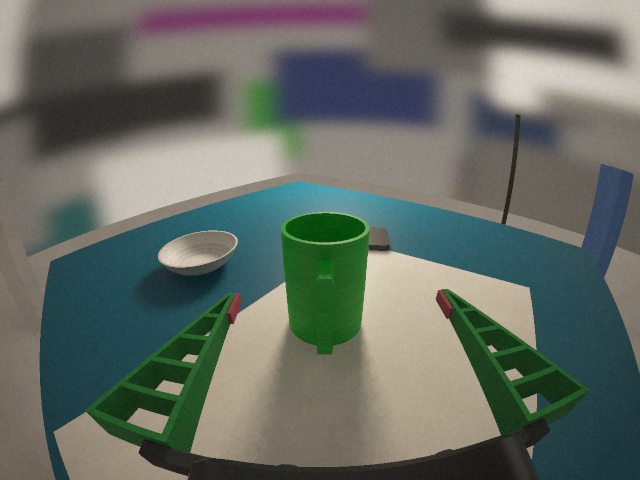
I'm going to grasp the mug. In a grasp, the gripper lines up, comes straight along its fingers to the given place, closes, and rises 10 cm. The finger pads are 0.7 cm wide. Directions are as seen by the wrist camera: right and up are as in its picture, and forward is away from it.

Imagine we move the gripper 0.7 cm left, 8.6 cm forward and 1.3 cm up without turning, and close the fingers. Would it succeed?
Yes
